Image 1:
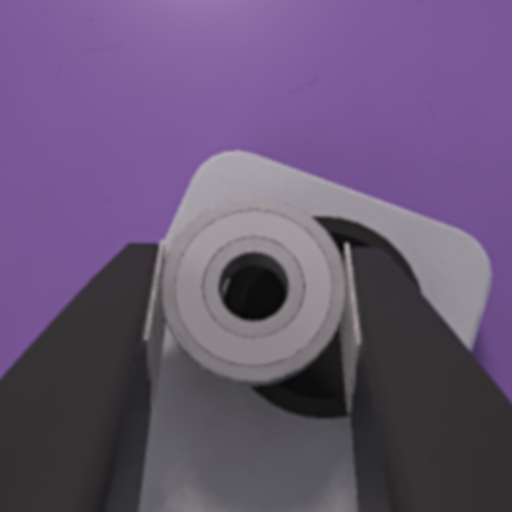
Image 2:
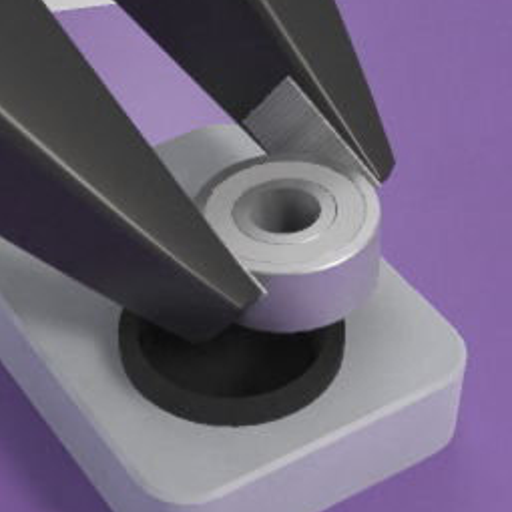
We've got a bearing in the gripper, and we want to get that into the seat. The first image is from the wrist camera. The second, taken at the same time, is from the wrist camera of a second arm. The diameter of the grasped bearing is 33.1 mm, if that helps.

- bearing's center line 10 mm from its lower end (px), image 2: (285, 224)
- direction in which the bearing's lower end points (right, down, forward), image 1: [-0.03, 0.26, 0.97]

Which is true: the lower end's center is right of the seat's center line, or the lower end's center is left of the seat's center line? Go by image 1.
left

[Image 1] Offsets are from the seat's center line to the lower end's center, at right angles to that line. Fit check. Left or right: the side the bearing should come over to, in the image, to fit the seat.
Right
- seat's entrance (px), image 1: (324, 312)
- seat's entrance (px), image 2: (231, 327)
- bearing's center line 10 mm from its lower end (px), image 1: (253, 289)
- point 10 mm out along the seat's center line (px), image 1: (329, 301)

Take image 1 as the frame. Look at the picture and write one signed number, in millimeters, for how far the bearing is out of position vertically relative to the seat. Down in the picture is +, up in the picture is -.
-1.8 mm

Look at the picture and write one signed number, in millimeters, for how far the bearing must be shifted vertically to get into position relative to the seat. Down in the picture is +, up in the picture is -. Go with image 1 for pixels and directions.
+1.8 mm
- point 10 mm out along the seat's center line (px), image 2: (231, 286)
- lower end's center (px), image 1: (254, 297)
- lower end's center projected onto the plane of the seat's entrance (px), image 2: (285, 287)
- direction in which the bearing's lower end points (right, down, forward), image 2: [0.08, 0.66, 0.75]
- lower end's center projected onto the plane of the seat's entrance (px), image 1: (253, 303)
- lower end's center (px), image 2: (286, 268)

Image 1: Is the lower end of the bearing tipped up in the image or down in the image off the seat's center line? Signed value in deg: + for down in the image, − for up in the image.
-4
